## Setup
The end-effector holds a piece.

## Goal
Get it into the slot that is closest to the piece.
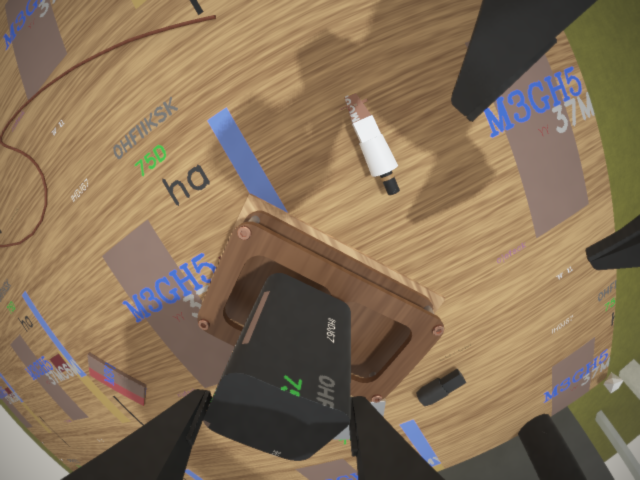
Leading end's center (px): x=295, y=320
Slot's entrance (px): x=274, y=308
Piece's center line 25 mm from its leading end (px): x=287, y=353
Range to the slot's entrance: 16.1 cm
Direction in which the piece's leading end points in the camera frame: [0.08, -0.38, 0.92]
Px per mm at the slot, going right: 1.9
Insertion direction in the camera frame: [0.03, -0.33, 0.94]
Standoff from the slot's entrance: 2.3 mm
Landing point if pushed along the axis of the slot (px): x=296, y=318
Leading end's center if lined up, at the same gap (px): x=274, y=310
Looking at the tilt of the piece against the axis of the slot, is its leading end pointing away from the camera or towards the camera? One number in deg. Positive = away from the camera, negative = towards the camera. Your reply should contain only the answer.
-4
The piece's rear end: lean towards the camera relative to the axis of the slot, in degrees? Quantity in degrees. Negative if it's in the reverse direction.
-4
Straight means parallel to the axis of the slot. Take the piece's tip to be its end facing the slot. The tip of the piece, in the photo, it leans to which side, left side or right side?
right
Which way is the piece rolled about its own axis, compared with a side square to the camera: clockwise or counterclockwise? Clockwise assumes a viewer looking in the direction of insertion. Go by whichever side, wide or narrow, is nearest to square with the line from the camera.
Clockwise
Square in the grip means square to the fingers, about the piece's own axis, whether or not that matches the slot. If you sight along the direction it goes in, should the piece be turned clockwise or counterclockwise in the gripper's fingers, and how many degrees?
Counterclockwise, 27 degrees
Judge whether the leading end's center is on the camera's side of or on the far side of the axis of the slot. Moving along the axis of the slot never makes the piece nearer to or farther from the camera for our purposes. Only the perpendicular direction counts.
Far side
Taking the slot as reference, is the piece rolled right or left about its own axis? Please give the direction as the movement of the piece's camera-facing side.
Left
